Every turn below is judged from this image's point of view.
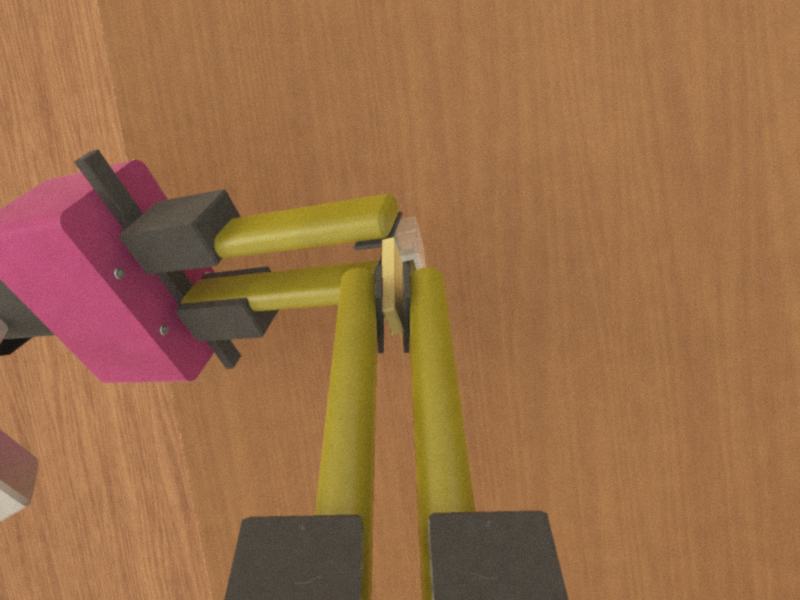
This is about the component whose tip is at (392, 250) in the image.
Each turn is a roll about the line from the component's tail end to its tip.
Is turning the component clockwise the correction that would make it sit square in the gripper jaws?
Yes
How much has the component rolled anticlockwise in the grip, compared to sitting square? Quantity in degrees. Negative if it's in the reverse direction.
+16.0
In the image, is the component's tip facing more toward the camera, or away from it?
Away
